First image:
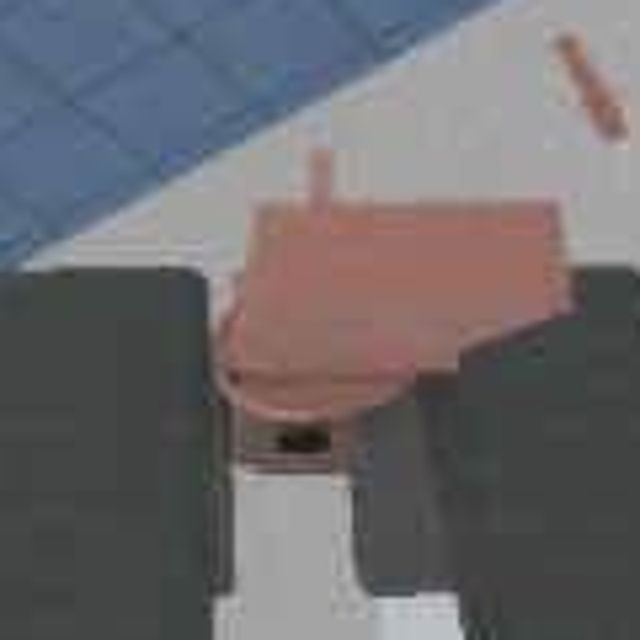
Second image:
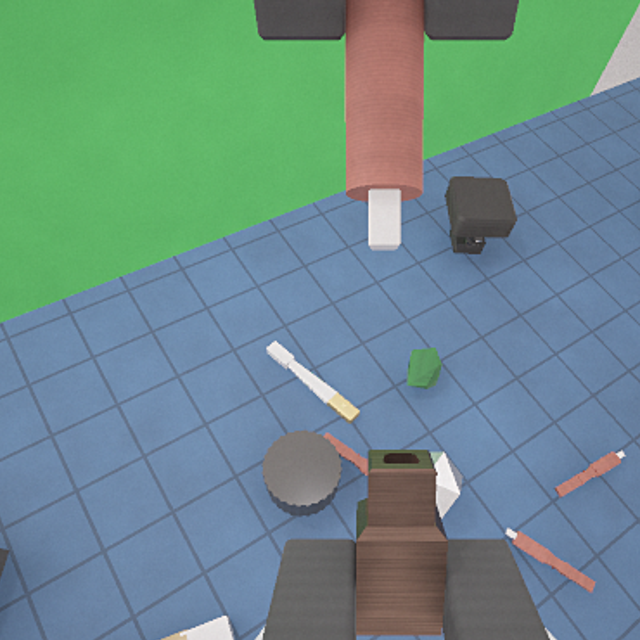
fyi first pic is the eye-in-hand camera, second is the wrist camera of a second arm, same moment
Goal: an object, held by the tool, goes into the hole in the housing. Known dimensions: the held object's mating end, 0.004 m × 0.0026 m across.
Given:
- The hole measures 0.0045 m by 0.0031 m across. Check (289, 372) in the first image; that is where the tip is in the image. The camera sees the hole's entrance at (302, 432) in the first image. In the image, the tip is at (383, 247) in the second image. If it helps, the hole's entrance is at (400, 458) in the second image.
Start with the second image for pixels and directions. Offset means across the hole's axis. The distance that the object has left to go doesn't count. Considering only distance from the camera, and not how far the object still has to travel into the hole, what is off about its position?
It is too far from the camera
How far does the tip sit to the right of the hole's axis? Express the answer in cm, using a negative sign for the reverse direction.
-0.3
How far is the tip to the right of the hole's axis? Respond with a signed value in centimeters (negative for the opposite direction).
-0.3
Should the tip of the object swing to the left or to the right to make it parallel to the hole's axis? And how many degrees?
Left, 1°
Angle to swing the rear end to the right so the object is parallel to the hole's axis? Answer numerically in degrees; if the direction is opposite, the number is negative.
1
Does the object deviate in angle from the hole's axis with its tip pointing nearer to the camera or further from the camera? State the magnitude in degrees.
Nearer, 13°
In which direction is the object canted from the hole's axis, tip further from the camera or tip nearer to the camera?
Nearer
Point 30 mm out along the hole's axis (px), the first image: (334, 552)
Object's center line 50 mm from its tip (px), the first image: (362, 301)
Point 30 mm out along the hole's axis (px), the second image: (408, 190)
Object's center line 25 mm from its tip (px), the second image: (384, 34)
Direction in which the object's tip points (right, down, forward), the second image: [0.00, 1.00, 0.09]
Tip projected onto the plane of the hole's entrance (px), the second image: (381, 432)
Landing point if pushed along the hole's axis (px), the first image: (272, 313)
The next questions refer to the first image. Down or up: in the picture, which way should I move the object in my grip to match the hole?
down
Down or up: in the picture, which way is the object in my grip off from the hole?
up
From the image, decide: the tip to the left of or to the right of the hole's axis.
Left
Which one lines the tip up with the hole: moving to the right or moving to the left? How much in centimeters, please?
Right, 0.2 cm
